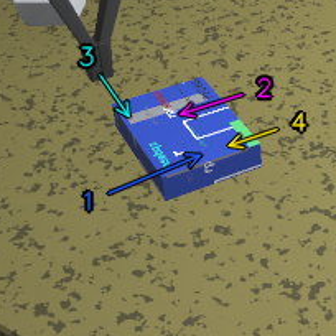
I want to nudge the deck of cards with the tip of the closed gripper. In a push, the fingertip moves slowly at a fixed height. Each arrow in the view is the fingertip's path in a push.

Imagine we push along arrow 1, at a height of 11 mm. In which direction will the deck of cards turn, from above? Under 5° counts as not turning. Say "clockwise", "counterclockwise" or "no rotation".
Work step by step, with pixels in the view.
The push goes from (108, 193) to (199, 155).
In the view, it goes mostly right.
The center of mass is at (184, 134).
The push's line passes below the center of mass.
Pushing right, below the center of mass, turns it counterclockwise.
Answer: counterclockwise
